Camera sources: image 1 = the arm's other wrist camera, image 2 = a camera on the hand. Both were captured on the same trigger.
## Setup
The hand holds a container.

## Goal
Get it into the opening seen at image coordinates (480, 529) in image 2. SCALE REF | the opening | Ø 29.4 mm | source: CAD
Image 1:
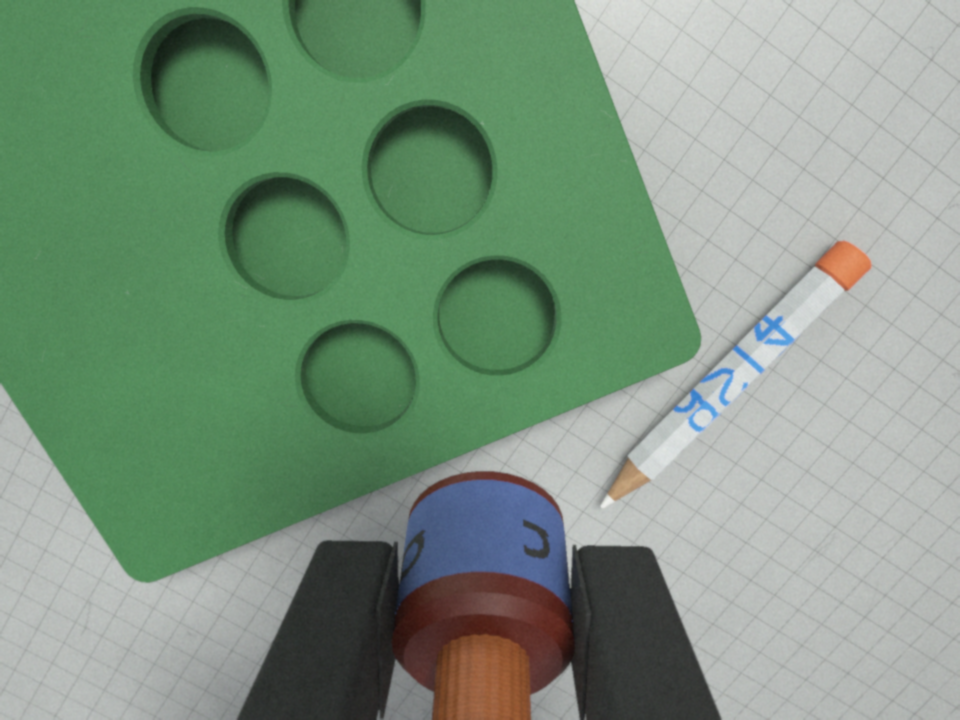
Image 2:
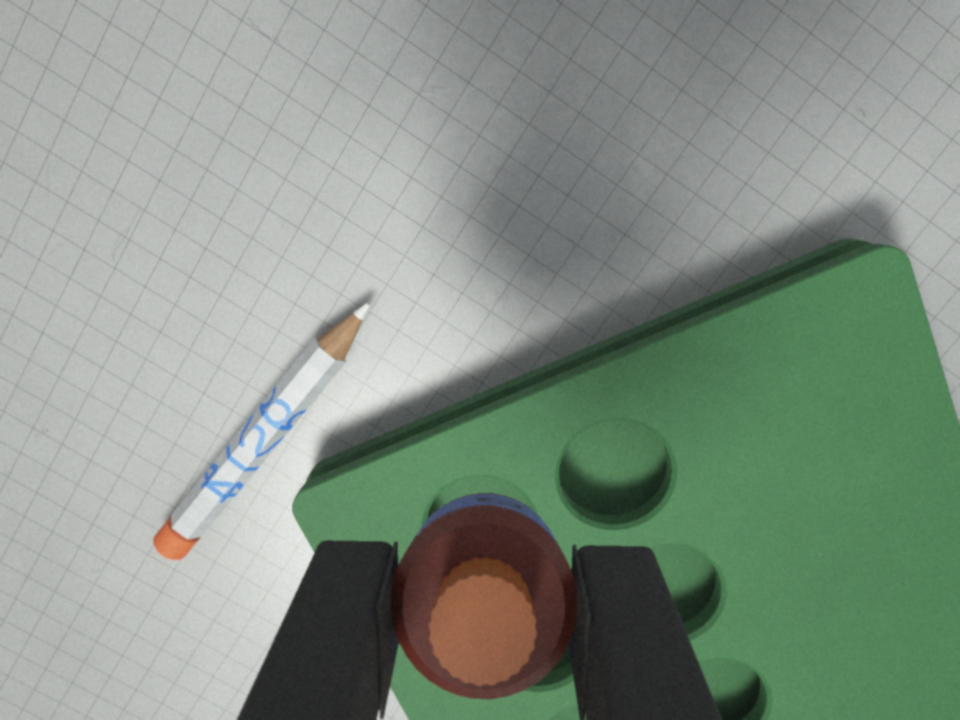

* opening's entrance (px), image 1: (497, 319)
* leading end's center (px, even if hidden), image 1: (486, 517)
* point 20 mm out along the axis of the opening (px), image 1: (497, 339)
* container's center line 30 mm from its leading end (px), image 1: (482, 678)
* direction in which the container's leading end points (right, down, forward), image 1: [0.02, -0.59, 0.81]
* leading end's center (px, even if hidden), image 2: (485, 567)
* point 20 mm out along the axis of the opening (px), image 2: (479, 569)
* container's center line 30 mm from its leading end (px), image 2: (483, 610)
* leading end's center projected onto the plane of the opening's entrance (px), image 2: (488, 448)
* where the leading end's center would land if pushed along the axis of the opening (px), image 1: (488, 408)
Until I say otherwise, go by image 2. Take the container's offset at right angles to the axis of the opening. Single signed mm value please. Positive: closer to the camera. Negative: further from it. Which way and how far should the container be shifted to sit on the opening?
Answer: -23.1
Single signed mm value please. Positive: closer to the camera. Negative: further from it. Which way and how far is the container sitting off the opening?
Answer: 23.1
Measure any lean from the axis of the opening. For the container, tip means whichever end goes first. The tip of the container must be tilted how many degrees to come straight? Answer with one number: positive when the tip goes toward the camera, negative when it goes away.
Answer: +20°
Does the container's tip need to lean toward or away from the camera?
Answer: It needs to lean toward the camera.
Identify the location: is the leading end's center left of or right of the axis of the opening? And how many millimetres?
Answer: right, 1.2 mm
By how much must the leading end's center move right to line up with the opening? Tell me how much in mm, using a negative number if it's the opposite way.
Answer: -1.2
